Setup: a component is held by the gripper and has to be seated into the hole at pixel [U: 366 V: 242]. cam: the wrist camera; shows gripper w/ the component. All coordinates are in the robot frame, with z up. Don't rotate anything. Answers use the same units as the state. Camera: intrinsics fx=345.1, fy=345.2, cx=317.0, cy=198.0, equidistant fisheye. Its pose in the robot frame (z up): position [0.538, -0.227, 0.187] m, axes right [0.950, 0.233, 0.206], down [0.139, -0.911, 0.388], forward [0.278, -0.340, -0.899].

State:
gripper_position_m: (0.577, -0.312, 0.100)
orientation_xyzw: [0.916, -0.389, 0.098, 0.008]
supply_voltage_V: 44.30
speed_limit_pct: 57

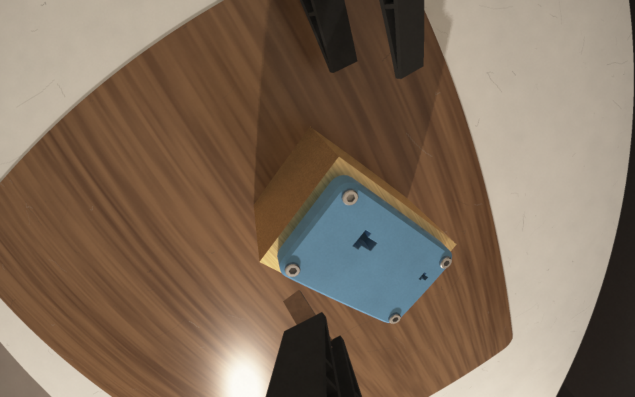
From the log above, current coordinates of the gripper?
(0.577, -0.312, 0.100)
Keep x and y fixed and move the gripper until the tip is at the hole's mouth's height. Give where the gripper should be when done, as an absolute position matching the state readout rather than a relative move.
(0.577, -0.312, 0.087)
